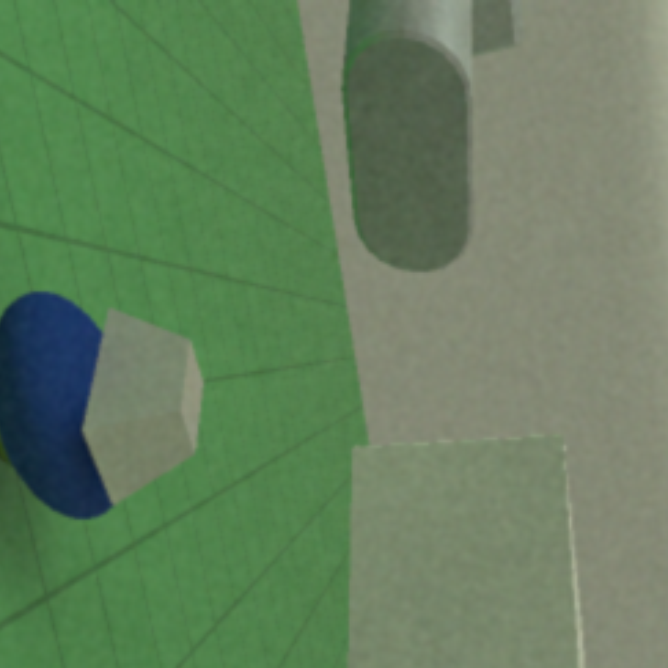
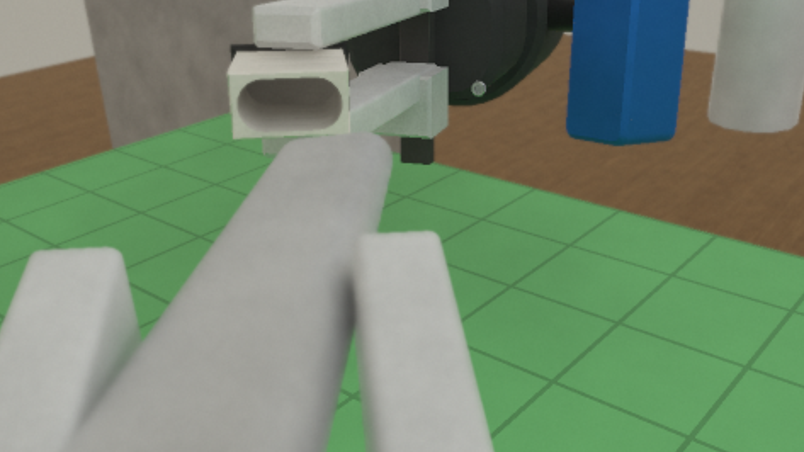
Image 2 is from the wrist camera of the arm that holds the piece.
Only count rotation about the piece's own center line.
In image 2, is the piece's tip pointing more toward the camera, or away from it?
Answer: away
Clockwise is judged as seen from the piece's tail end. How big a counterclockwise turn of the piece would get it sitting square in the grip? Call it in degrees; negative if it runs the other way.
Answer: -6
